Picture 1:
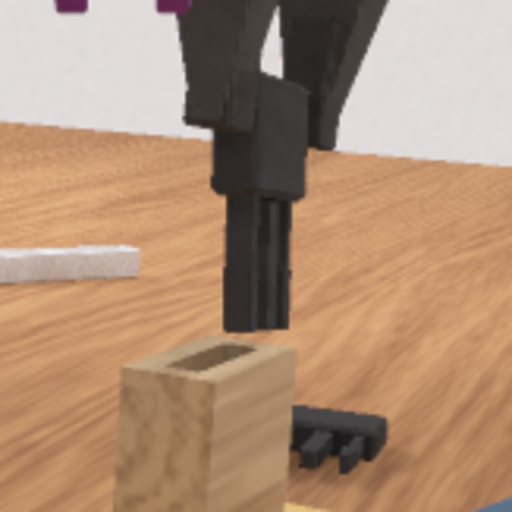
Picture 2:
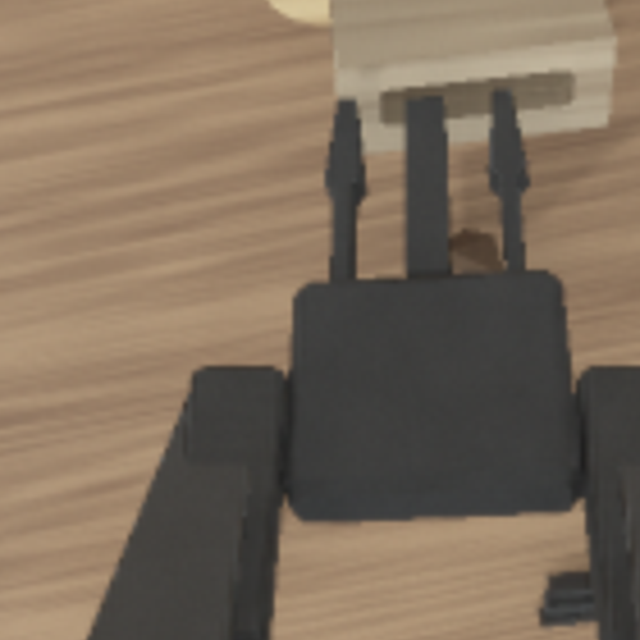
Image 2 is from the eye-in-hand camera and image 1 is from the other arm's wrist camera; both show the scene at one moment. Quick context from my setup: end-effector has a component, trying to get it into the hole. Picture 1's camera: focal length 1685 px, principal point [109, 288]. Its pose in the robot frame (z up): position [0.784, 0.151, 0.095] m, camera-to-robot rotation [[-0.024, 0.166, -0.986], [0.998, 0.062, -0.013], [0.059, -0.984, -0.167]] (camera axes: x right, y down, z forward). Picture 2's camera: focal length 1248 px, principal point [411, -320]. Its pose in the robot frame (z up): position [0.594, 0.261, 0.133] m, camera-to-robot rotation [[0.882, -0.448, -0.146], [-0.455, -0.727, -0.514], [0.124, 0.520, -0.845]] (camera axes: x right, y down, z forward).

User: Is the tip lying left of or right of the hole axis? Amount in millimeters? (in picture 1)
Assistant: 5.6 mm right

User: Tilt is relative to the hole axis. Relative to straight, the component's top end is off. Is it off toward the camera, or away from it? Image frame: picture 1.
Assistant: away

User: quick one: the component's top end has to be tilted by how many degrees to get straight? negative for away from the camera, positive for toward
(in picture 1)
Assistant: +8.4°

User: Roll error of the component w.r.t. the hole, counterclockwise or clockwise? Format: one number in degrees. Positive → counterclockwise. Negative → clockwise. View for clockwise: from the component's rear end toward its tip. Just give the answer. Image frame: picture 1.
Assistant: 4.3

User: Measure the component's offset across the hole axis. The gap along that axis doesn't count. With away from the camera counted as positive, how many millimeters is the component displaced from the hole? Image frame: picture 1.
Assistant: 3.8 mm

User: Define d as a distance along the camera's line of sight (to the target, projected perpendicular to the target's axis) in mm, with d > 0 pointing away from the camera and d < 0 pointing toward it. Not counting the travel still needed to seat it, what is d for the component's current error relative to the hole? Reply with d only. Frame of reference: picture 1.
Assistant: 3.8

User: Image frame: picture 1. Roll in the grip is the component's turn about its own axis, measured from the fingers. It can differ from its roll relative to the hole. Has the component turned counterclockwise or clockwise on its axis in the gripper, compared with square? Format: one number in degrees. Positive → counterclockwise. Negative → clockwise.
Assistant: 5.0

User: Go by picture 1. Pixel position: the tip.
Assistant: [256, 330]

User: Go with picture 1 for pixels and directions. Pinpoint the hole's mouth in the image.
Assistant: [213, 357]

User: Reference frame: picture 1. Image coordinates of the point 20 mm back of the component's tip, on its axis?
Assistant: [260, 183]

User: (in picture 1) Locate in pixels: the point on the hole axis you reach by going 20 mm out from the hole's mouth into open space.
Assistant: [223, 208]

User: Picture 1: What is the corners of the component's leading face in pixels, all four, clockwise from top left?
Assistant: [222, 332], [261, 328], [289, 329], [252, 333]

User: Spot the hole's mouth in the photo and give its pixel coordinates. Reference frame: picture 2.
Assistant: [477, 98]

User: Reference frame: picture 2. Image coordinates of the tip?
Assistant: [425, 106]

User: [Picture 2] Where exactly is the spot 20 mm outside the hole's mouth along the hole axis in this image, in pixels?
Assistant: [515, 281]

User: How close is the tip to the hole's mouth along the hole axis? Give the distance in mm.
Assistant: 3.3 mm

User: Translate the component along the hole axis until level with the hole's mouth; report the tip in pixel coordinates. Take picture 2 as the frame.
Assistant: [421, 79]

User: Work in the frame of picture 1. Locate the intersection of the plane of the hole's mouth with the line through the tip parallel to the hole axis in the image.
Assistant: [255, 354]

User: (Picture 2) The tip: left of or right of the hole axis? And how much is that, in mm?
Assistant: 5.2 mm left

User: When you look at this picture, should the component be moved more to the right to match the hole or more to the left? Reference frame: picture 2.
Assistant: right
